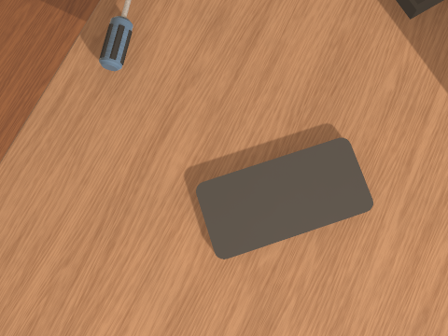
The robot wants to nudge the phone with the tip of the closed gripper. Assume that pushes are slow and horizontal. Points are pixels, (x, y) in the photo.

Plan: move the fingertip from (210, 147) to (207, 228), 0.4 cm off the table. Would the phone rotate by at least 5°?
Yes
